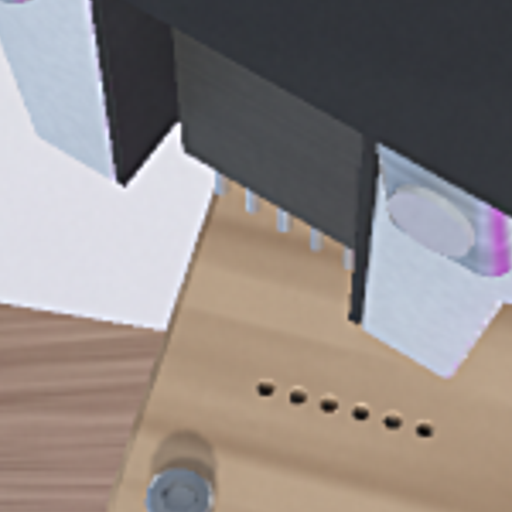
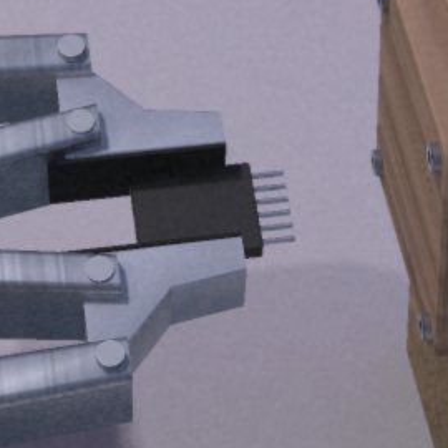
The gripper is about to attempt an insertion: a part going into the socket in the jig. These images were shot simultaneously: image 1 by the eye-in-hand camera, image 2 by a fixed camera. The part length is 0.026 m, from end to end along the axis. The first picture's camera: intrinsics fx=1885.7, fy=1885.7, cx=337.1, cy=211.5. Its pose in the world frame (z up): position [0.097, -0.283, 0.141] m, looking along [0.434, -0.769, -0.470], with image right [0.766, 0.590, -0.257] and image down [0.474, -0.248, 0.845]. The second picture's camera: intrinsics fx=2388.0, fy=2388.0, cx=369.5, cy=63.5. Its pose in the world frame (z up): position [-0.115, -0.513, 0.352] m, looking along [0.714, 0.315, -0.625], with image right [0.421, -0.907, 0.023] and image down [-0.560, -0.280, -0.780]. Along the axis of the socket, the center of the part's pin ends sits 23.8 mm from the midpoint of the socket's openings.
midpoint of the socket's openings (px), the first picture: (345, 408)
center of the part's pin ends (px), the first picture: (301, 235)
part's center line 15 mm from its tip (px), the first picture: (304, 117)
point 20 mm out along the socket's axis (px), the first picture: (355, 293)
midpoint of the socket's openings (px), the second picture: (423, 167)
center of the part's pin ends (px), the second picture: (289, 205)
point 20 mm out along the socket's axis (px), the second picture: (307, 180)
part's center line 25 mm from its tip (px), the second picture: (139, 222)
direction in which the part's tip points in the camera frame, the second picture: [0.98, -0.10, 0.16]
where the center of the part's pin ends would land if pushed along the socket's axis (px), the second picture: (428, 190)
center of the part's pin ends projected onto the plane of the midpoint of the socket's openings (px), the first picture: (296, 378)

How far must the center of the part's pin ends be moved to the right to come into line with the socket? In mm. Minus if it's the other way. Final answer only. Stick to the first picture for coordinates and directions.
3.9

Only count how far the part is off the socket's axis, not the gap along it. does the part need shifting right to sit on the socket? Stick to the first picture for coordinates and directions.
yes

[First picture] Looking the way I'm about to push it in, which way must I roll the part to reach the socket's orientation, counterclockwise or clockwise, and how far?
Counterclockwise, 18°.

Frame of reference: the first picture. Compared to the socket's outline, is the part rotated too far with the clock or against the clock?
with

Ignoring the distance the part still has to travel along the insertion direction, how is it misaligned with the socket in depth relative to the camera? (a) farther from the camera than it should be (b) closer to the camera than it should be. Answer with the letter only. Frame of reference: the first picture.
a
